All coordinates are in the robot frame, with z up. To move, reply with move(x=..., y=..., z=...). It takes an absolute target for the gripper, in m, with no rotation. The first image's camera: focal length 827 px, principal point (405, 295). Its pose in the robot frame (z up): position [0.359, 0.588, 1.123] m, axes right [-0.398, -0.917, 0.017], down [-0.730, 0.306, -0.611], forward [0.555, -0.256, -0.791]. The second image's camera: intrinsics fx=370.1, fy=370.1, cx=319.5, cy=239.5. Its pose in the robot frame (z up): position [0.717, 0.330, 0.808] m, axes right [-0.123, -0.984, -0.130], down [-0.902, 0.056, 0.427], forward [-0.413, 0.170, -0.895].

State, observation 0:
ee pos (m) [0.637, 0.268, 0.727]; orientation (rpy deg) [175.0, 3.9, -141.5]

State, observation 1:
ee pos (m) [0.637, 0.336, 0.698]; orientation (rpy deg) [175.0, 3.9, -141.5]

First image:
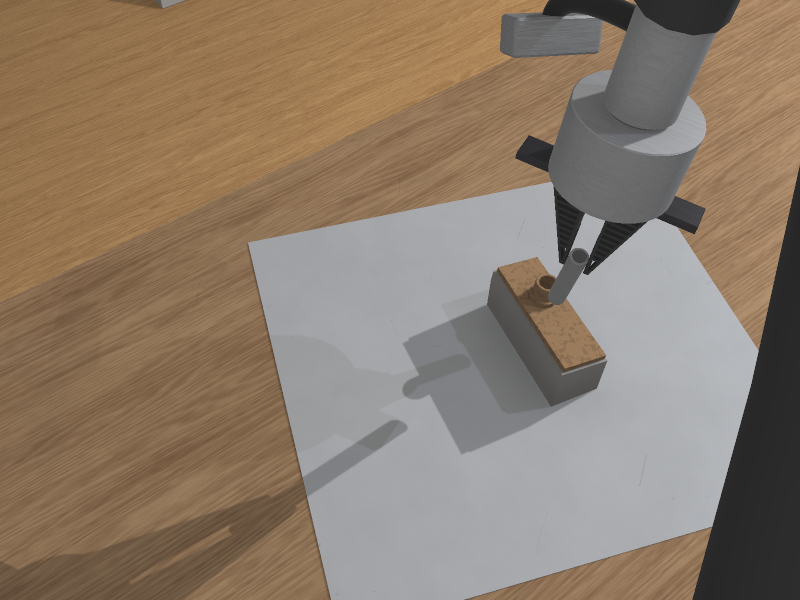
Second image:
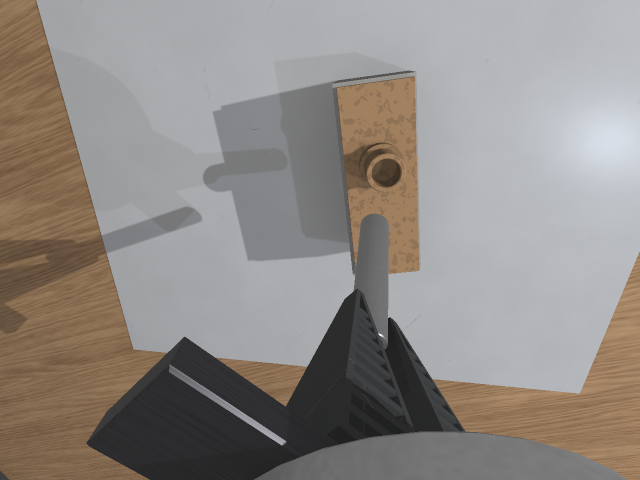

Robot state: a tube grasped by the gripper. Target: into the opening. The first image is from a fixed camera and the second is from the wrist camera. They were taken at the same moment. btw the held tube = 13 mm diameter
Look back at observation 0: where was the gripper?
[0.637, 0.268, 0.727]

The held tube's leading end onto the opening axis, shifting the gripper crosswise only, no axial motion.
move(x=0.658, y=0.328, z=0.697)
